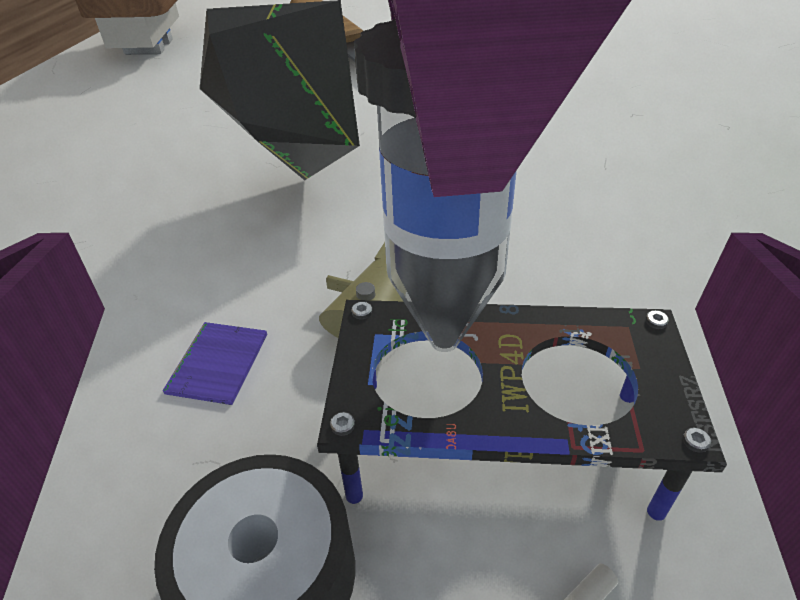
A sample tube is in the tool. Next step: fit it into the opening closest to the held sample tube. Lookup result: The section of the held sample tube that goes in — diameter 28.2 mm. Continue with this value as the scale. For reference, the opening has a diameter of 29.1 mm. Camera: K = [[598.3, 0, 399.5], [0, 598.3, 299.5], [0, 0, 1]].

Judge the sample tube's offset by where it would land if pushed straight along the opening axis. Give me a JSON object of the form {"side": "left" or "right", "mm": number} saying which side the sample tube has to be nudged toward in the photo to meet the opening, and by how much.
{"side": "left", "mm": 4.4}
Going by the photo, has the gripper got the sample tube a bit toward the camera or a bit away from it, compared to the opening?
A bit away from the camera, 6.6 mm.
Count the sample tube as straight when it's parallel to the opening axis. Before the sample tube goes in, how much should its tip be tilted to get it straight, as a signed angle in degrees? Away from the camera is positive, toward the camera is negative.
+3.1°
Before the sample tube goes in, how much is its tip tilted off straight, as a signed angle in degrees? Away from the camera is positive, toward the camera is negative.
-3.1°
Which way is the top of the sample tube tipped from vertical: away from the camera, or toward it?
away
